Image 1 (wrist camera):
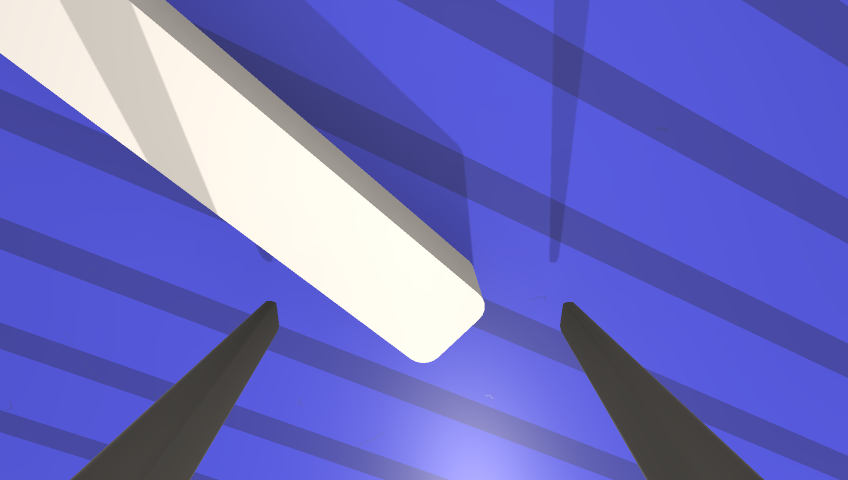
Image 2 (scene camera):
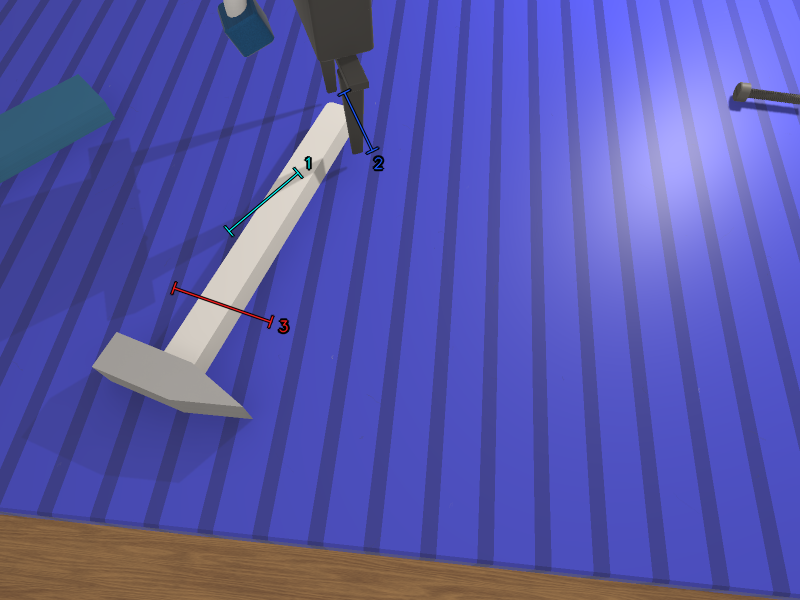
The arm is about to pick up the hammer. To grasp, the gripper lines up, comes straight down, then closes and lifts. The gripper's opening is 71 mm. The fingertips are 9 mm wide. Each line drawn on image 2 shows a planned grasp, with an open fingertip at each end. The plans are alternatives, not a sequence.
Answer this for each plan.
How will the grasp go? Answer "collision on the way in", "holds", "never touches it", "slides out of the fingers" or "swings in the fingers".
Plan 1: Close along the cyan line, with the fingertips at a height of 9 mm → collision on the way in
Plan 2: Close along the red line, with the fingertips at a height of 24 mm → never touches it
